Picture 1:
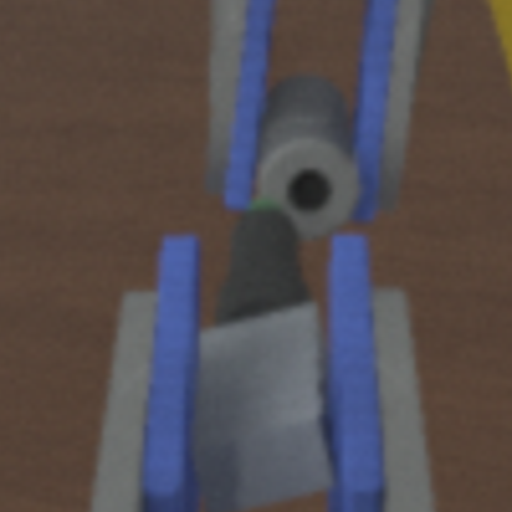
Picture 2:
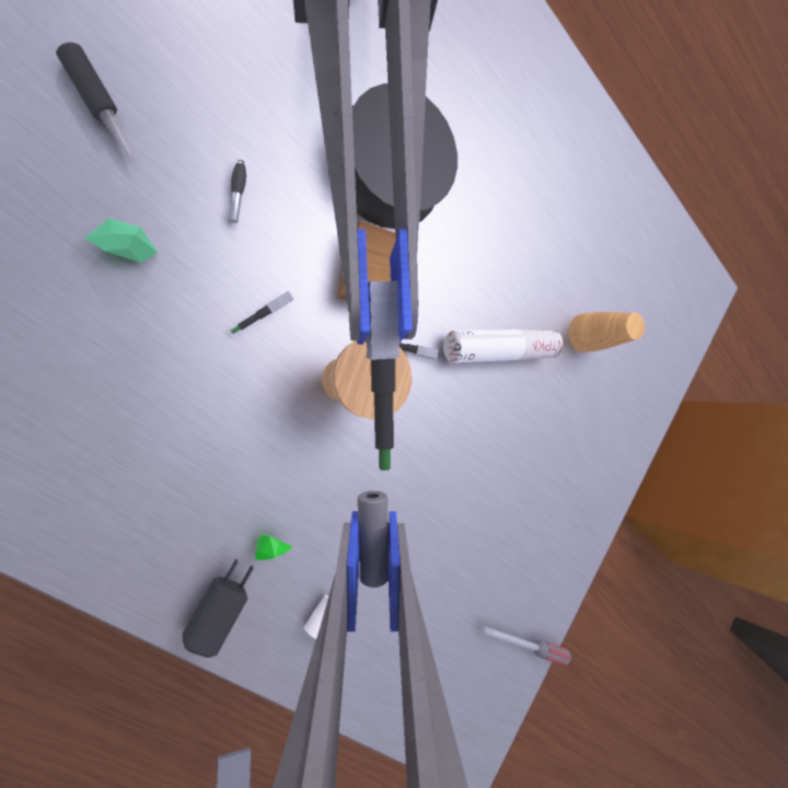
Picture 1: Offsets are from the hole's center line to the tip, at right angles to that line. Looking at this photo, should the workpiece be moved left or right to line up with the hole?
It should be moved right.

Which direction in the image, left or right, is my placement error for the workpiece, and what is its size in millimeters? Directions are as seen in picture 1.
Left, 4 mm

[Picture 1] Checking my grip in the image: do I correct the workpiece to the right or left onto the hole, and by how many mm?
Right, 4 mm
